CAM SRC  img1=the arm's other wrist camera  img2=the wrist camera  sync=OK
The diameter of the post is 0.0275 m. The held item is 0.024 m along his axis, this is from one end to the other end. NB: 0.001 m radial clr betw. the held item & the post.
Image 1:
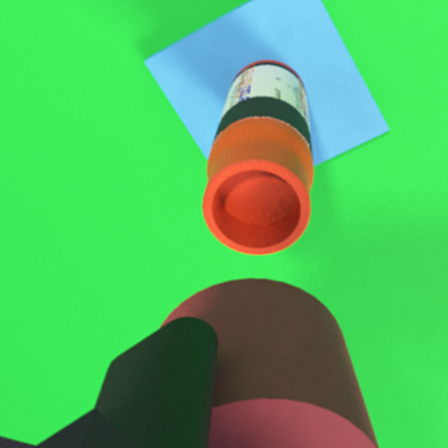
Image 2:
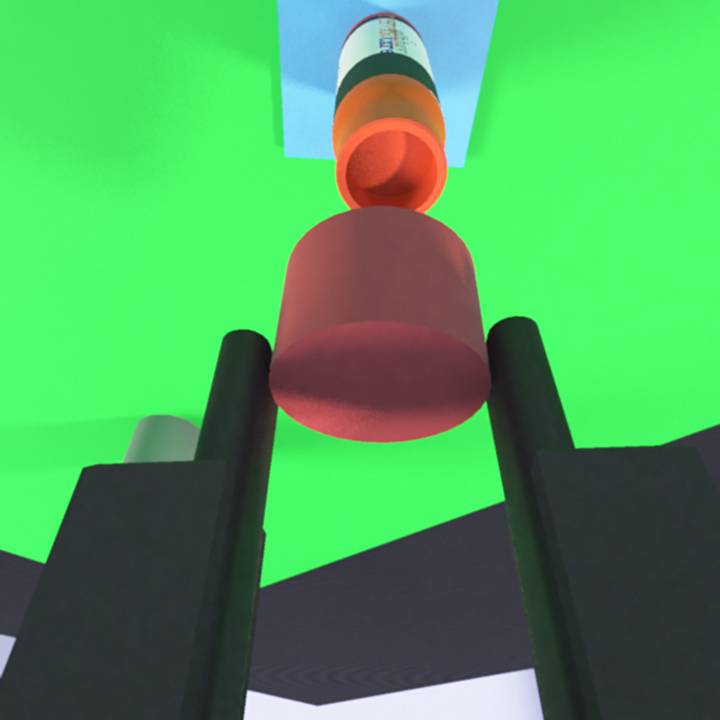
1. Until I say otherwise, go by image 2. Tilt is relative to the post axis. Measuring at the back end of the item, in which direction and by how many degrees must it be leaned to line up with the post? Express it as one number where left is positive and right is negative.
-2°
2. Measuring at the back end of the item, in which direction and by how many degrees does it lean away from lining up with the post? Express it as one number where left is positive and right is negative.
+2°
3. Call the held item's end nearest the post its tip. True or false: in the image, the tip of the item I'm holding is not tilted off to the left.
True
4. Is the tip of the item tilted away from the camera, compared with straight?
No
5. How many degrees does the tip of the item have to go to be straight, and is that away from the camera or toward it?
7°, away from the camera
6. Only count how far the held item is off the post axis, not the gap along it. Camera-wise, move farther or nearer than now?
Farther
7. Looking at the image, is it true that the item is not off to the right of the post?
Yes
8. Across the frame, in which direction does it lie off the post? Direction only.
left
